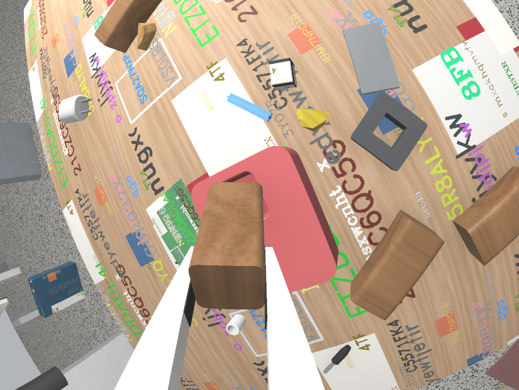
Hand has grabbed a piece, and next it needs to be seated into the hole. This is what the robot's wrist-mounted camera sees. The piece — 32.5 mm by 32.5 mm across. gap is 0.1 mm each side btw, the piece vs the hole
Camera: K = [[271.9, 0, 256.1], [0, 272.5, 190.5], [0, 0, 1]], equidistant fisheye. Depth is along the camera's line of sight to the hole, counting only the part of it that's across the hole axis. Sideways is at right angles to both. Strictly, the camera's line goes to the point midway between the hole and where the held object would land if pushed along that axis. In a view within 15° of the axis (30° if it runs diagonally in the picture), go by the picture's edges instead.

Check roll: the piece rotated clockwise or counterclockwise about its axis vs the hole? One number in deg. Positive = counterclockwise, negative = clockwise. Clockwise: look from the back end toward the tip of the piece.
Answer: -29.2
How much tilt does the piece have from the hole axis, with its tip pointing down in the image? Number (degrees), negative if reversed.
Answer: -29.8
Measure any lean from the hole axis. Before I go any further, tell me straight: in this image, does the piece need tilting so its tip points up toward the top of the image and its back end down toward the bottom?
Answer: No
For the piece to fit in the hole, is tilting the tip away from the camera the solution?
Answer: No
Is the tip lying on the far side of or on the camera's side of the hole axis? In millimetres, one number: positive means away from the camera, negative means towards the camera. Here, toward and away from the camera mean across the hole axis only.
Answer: -3.2
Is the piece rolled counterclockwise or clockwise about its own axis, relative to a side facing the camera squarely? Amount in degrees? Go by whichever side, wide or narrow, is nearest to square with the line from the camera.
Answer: 7.3° counterclockwise
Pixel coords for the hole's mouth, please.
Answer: (239, 202)
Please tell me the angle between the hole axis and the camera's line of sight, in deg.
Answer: 24.8
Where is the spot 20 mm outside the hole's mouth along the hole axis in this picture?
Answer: (226, 207)
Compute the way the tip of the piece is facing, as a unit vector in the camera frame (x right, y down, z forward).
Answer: [0.00, -0.53, 0.85]
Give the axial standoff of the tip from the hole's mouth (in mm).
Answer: 11.7
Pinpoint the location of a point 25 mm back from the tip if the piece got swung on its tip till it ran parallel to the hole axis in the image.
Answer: (218, 212)
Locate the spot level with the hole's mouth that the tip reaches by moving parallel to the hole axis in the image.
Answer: (243, 201)
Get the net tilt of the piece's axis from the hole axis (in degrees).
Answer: 30.4
